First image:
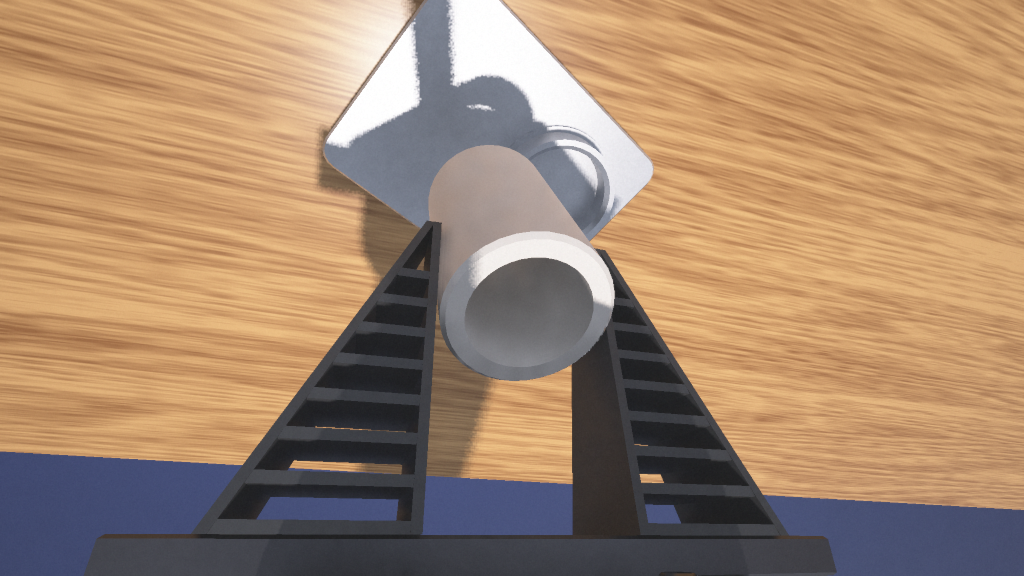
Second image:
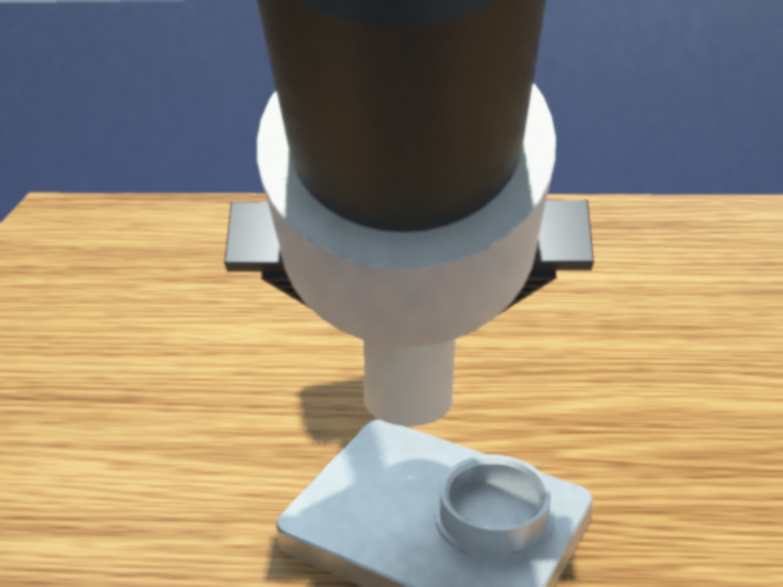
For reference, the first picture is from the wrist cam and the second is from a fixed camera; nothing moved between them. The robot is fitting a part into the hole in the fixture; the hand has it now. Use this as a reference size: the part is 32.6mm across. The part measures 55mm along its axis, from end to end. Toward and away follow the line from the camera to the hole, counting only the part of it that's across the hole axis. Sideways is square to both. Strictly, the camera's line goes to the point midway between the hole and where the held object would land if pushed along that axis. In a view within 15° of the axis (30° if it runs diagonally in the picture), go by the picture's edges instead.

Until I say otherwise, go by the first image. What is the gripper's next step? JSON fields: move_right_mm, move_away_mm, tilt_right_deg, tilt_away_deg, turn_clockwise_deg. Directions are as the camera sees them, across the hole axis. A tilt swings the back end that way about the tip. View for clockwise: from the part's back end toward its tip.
{"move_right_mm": 20.8, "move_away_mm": 25.9, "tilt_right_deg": -1, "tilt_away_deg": -1, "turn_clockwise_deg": 0}
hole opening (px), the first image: (559, 198)
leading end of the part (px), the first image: (488, 204)
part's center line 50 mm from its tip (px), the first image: (524, 301)
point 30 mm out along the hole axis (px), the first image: (581, 231)
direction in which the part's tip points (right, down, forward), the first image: [-0.18, -0.51, 0.84]
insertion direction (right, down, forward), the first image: [-0.15, -0.51, 0.85]
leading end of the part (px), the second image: (408, 398)
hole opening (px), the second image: (495, 490)
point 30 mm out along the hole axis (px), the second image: (497, 427)
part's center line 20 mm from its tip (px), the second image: (409, 353)
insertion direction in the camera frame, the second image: [0.02, 0.87, 0.49]
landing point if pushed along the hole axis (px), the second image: (409, 479)
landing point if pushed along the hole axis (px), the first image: (475, 163)
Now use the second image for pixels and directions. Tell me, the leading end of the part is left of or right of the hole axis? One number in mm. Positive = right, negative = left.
-32.9
